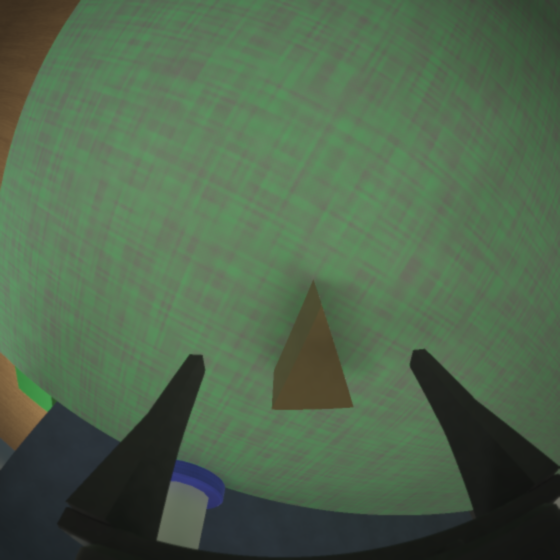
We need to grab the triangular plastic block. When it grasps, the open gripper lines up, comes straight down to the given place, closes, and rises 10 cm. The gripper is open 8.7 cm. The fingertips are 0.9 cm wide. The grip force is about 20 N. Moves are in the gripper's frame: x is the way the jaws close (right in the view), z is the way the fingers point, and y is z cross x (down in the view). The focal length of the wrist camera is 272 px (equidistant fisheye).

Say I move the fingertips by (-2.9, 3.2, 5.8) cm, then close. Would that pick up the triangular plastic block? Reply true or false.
false
